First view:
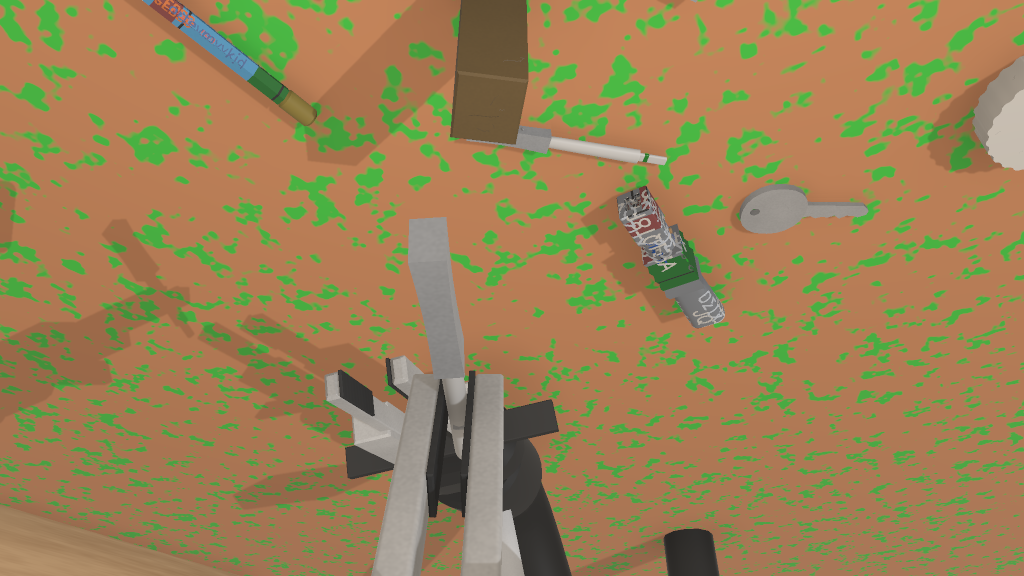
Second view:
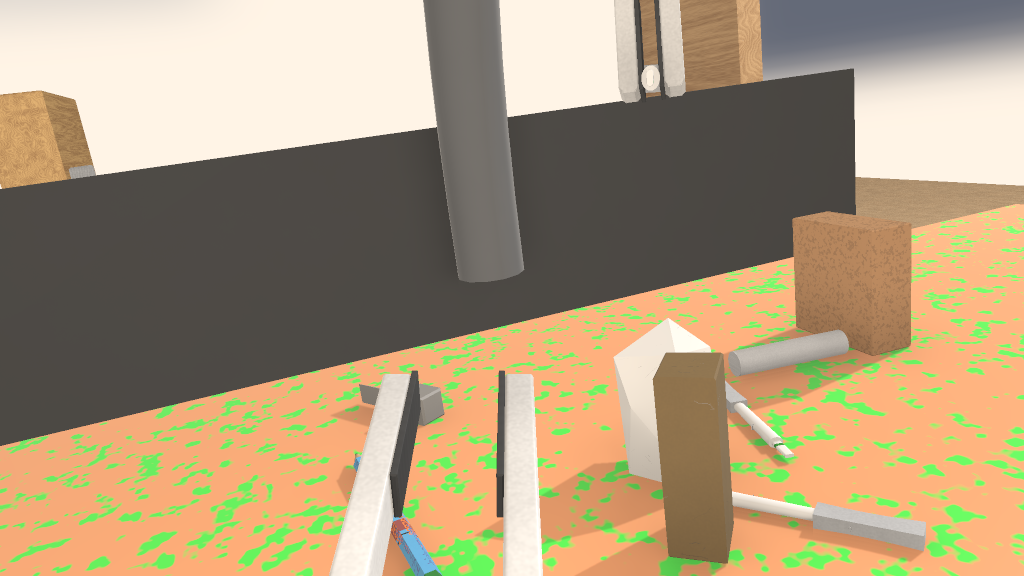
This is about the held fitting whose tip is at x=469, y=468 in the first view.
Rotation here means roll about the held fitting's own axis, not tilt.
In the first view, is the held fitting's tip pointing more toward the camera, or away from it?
away

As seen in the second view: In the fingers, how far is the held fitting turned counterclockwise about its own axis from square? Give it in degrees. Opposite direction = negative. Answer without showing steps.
-4
